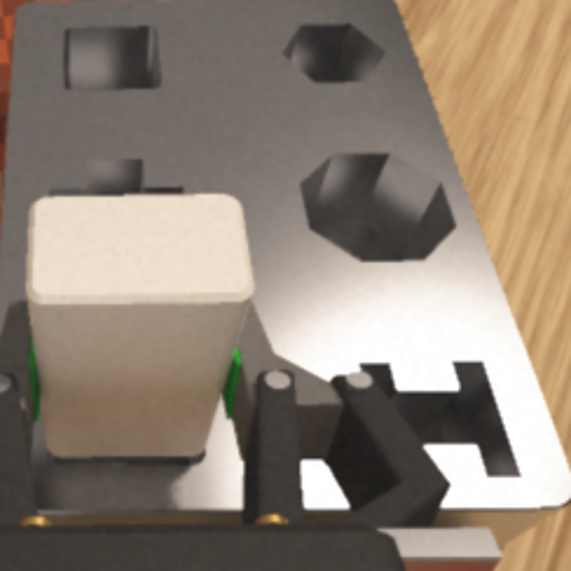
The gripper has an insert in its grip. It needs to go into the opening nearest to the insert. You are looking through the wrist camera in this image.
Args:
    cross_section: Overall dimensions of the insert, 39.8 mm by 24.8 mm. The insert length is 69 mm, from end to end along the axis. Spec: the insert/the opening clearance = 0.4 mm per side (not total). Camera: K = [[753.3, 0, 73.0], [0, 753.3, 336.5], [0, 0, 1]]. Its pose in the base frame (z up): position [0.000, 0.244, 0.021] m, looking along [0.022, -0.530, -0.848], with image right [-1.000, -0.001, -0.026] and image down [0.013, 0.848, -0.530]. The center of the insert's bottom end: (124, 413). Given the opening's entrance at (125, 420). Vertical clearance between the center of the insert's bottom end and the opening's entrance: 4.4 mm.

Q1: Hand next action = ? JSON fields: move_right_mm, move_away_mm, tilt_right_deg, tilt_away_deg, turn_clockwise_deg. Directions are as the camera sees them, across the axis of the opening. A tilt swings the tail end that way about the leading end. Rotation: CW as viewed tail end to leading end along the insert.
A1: {"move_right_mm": 0.3, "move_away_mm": 0.2, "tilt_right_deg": 0, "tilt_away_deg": 0, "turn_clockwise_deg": 0}
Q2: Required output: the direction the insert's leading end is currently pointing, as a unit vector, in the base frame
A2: [0.00, 0.00, -1.00]
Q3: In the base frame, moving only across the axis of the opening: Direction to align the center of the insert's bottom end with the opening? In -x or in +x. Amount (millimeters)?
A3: -x, 0.3 mm
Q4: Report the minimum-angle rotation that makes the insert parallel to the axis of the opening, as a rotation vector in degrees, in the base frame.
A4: [0, 0, 0]
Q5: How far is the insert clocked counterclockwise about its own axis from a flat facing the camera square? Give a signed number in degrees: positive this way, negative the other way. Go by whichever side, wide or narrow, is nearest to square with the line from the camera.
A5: 6
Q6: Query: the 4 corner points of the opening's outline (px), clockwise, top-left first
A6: (49, 378), (198, 376), (207, 465), (47, 466)
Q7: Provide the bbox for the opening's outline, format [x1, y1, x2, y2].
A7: [47, 376, 207, 466]
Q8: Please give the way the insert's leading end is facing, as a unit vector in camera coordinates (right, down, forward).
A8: [0.02, 0.53, 0.85]
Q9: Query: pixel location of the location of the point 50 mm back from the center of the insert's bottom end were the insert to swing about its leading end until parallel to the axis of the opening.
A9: (133, 303)
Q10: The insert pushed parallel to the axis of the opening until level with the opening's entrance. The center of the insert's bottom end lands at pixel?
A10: (124, 421)
